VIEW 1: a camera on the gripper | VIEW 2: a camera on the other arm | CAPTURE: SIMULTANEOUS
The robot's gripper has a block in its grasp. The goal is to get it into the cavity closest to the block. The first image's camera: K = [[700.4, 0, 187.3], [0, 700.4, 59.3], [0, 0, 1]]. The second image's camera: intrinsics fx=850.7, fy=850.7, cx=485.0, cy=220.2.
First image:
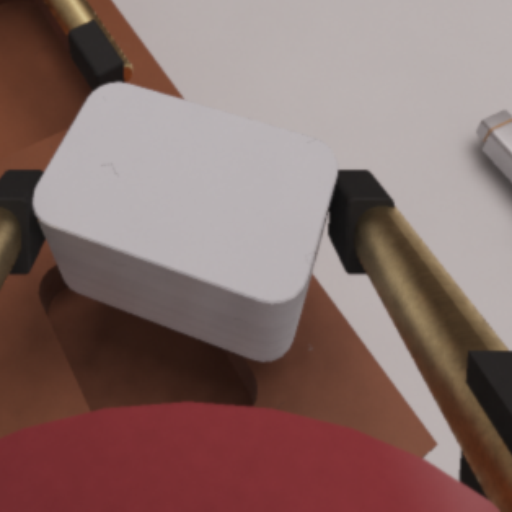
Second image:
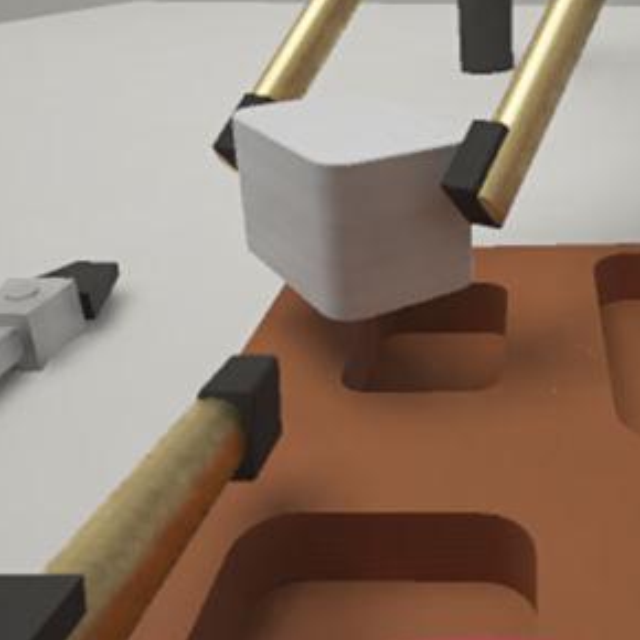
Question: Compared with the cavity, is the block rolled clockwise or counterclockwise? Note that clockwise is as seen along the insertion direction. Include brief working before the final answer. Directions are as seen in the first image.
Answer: Across its bottom, its midline runs from [86, 215] to [306, 292]
Matched to the cavity, that would run from [137, 165] to [258, 357]
So it's rolled about 39° counterclockwise
Answer: counterclockwise
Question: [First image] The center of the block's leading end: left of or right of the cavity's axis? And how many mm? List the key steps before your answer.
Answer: Bottom at [192, 252], cavity at [143, 335]
Gap along the axis ≈ 20.9 mm
Pushed straight in, it lands at [192, 288]
Its miss has a component of 52.3 px right
Scale that way ≈ 4.0 px/mm
Offset = 52.3 / 4.0 = 13.1 mm
Answer: right, 13.1 mm
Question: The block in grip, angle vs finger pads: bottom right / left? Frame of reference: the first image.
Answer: right
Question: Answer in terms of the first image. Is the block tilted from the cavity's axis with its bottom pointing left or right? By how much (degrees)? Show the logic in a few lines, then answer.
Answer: Bottom at [192, 252]
30 mm back along its center line: [187, 188]
If it were straight, that would be at [191, 185]
The difference has a component of 5.1 px left
At about 4.99 px/mm, that's 5.1 / 4.99 = 1.0 mm
Its top leans asin(1.0 / 30) = 2° that way, so its bottom points right
Answer: right, 2°
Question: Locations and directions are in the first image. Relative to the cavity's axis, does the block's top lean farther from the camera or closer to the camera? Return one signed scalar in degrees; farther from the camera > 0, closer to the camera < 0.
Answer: -1
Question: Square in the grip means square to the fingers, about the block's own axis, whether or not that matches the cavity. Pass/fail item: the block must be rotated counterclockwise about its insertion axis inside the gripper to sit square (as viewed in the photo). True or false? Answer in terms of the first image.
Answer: True
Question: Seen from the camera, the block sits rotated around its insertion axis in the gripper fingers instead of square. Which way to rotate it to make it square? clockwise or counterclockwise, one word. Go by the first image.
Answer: counterclockwise
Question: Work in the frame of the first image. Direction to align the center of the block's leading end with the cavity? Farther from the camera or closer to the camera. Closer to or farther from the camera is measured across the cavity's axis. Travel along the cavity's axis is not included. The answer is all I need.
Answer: closer
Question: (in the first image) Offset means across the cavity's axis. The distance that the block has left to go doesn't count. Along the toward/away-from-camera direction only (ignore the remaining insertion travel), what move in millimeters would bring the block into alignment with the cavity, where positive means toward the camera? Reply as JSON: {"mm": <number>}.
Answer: {"mm": 10.7}
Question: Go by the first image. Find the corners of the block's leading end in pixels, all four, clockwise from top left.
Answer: [117, 155], [326, 222], [284, 372], [51, 283]
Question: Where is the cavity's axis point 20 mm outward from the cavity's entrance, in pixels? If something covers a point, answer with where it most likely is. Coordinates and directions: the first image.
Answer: [138, 303]
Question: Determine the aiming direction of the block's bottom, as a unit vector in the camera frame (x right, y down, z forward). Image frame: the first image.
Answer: [0.04, 0.64, 0.77]
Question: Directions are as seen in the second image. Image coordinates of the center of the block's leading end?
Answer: [355, 261]
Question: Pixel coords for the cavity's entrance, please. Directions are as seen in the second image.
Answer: [431, 331]
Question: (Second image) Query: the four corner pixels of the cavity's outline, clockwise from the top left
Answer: [377, 284], [509, 282], [502, 391], [334, 392]
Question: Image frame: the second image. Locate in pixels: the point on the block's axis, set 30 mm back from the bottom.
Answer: [347, 138]
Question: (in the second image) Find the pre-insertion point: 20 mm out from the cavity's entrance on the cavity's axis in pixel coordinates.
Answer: [426, 257]
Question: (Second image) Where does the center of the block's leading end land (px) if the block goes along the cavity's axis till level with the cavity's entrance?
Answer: [363, 340]
